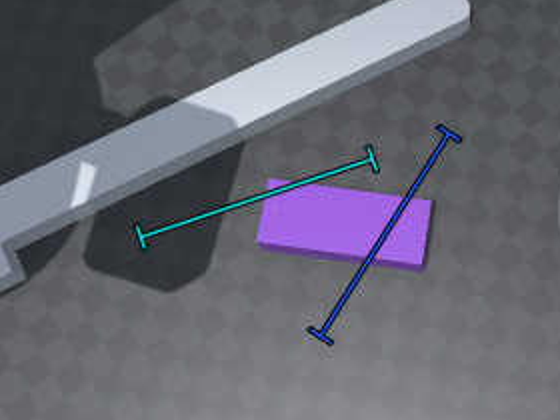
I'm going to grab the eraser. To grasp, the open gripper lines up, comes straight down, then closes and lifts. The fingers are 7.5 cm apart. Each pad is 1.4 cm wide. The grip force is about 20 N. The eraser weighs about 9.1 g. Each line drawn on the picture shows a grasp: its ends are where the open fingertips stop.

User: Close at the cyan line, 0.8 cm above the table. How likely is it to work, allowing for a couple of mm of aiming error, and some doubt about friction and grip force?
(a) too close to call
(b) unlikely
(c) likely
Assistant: b
